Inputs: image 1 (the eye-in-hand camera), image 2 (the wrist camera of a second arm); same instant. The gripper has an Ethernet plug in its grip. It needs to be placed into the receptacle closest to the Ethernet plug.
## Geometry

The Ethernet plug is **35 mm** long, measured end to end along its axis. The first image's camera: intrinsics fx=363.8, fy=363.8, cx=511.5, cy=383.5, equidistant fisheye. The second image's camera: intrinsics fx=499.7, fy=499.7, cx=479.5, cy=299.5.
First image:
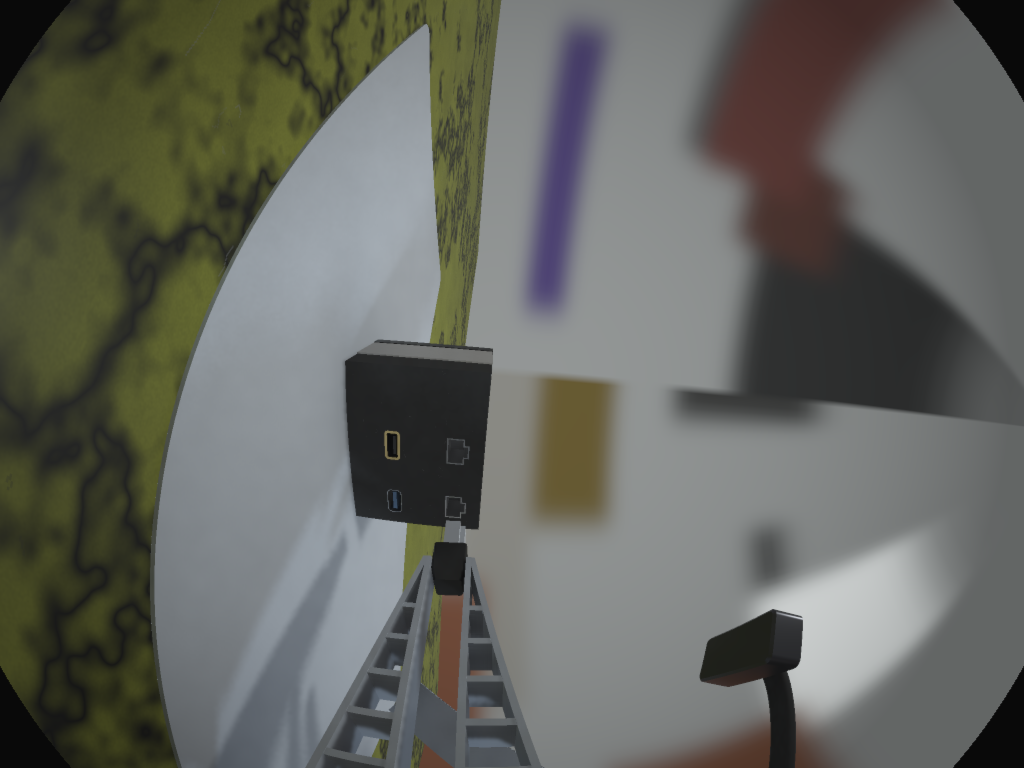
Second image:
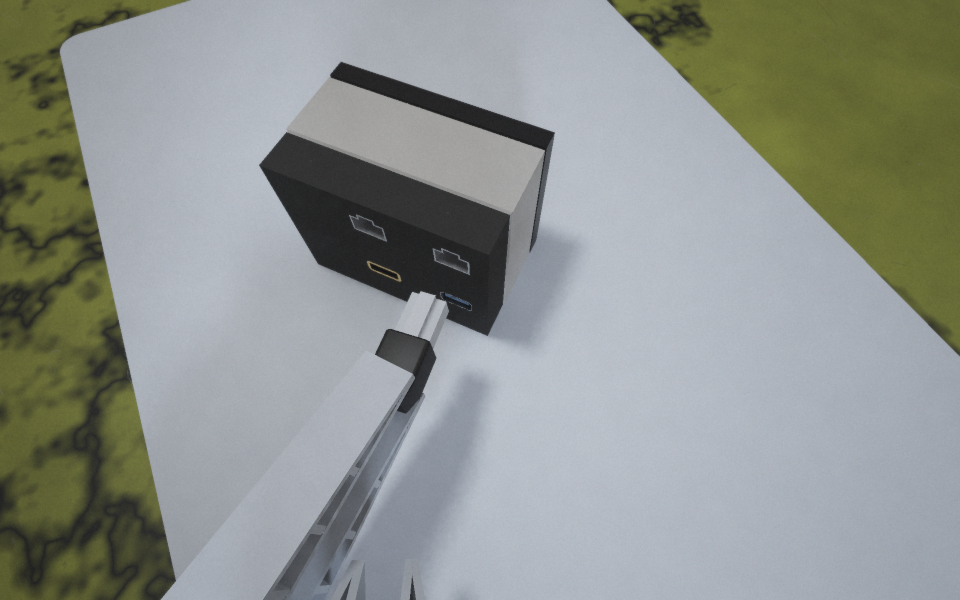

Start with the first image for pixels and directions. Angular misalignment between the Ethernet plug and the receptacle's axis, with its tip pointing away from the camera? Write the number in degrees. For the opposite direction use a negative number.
-5.3
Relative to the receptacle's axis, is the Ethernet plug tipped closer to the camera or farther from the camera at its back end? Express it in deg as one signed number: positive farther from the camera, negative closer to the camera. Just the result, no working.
5.3
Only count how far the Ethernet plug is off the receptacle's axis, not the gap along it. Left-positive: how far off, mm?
-1.8 mm
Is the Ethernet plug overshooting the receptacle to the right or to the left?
right
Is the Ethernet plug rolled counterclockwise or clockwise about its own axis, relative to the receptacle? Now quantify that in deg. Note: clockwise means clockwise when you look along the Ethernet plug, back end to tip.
4.1 deg counterclockwise
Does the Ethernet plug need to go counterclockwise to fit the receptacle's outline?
No
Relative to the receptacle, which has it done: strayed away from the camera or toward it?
away
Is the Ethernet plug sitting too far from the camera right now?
Yes
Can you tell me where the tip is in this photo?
[453, 529]
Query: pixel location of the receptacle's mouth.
[453, 507]
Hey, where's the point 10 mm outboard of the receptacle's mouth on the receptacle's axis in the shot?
[451, 519]
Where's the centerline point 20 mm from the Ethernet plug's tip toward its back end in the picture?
[450, 560]
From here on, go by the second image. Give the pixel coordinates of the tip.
[430, 301]
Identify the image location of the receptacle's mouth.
[451, 261]
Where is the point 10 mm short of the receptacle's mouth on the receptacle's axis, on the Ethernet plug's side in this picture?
[438, 285]
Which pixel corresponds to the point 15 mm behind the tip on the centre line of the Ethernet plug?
[412, 342]
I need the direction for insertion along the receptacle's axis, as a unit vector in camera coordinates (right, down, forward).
[0.42, -0.82, 0.39]
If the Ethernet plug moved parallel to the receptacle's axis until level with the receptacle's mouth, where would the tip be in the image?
[453, 260]
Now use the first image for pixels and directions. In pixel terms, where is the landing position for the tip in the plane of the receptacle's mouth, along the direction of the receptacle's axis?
[456, 509]
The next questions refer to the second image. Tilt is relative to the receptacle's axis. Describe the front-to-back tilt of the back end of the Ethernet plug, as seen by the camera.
Leaning toward the camera
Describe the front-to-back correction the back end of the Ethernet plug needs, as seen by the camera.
Leaning away from the camera
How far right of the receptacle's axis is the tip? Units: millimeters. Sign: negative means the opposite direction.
0.4
